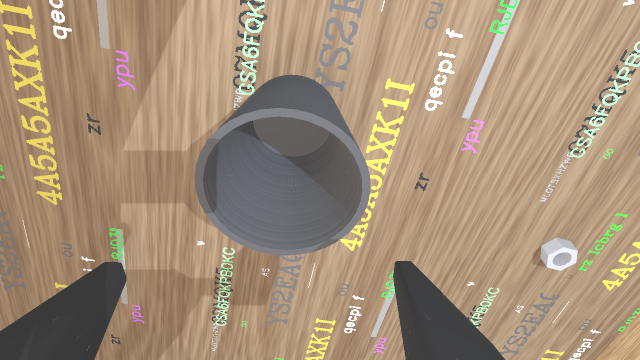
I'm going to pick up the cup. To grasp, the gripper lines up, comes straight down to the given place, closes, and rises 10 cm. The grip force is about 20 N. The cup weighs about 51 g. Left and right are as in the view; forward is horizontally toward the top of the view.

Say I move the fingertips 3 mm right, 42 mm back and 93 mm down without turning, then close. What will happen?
It slips out as the fingers close.

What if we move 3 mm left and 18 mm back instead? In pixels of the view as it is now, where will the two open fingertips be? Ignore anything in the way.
(129, 306) and (382, 305)

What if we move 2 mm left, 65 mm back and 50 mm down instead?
(191, 291) and (364, 291)
